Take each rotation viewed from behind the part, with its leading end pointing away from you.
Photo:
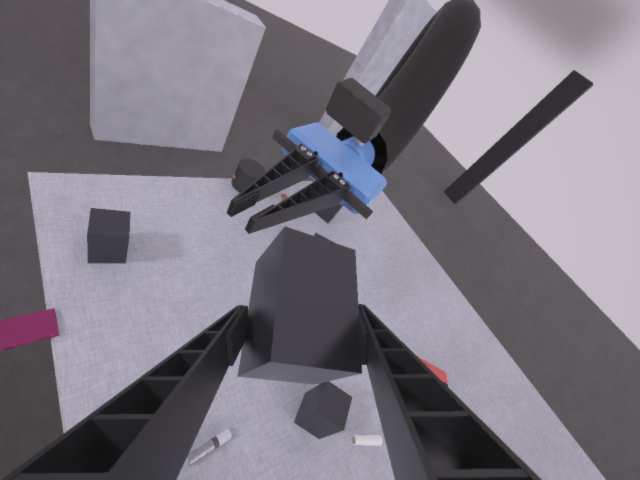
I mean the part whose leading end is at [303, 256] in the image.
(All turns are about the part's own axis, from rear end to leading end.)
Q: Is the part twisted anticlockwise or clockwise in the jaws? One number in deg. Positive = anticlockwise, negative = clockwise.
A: -30
